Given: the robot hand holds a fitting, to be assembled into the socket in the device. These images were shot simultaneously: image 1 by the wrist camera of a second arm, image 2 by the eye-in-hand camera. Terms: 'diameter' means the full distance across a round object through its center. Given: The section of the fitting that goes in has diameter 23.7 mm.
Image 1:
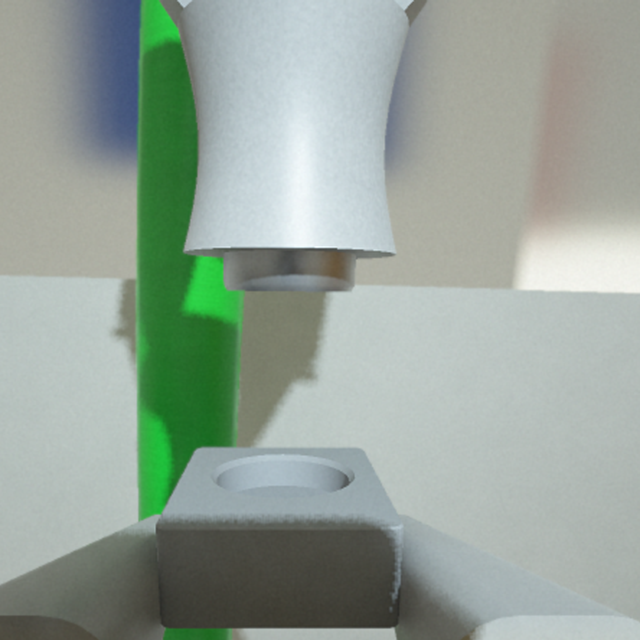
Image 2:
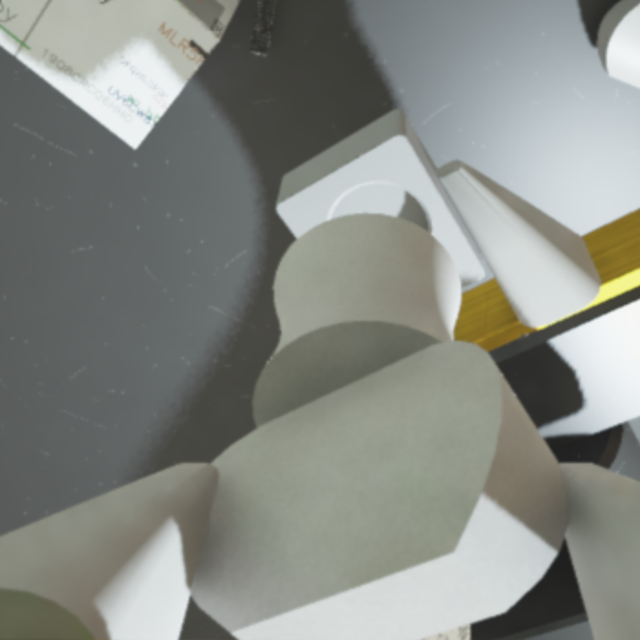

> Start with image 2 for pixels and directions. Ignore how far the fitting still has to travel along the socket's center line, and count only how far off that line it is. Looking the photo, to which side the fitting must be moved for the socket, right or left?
Right
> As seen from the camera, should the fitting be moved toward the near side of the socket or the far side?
far
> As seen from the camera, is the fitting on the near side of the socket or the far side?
near
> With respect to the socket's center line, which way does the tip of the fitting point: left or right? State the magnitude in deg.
1° left
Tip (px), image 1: (289, 291)
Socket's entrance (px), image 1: (282, 473)
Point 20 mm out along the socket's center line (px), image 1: (283, 365)
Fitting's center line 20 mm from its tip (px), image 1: (290, 173)
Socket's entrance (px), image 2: (378, 231)
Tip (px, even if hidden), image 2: (367, 281)
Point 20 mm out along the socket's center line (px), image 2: (378, 273)
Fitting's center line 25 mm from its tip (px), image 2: (366, 353)
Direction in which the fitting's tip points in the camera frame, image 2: [0.01, -0.64, 0.77]
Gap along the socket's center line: 32.7 mm
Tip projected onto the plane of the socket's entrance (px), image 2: (369, 208)
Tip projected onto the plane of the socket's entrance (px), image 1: (288, 463)
